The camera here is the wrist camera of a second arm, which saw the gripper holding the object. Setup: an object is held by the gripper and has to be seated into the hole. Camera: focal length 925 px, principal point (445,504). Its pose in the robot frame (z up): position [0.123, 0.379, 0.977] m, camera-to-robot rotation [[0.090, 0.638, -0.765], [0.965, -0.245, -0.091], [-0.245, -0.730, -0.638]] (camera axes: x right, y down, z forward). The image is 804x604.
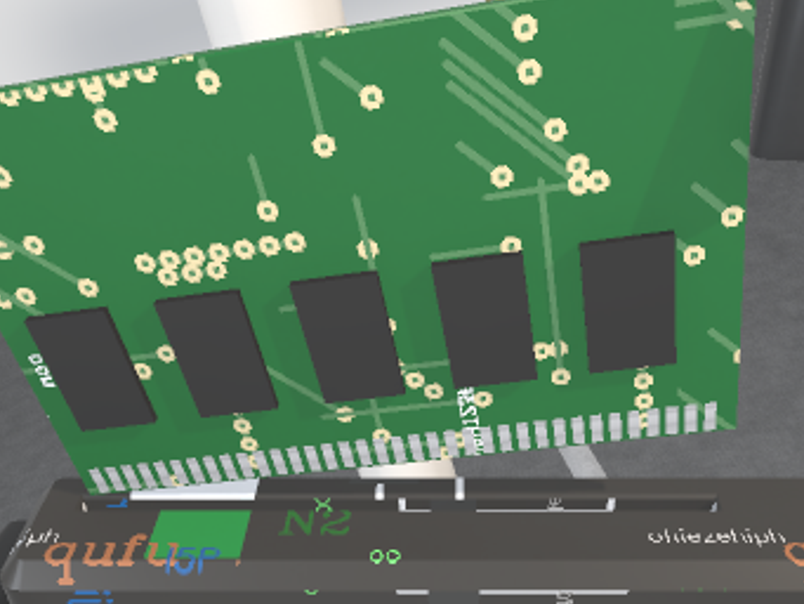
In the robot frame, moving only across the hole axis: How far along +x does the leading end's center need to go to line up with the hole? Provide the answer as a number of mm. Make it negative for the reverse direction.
0
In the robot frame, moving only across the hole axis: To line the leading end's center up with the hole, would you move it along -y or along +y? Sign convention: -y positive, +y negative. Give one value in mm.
0
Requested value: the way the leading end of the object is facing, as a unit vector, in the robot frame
[0.00, -0.08, -1.00]
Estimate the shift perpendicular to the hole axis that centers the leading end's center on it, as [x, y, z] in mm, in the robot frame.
[-0.1, -0.1, 0.0]
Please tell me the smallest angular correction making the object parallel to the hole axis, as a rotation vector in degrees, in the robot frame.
[-10, 0, 0]
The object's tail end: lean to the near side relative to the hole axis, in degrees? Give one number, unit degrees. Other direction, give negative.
0
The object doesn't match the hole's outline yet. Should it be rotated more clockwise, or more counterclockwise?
It should be rotated more counterclockwise.
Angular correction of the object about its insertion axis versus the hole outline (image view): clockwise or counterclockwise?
counterclockwise
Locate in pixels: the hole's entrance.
(398,502)
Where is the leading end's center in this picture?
(397,460)
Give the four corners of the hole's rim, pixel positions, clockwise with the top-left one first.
(92,496), (706,496), (710,508), (86,508)
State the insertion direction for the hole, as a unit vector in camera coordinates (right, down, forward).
[0.00, 0.77, 0.64]
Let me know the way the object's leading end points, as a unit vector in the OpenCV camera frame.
[0.17, 0.75, 0.65]
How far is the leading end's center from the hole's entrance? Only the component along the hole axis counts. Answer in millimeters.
6 mm
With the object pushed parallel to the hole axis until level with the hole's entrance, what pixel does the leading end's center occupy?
(399,503)
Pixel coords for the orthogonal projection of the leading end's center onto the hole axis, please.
(397,460)
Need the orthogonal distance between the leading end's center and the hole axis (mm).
0 mm
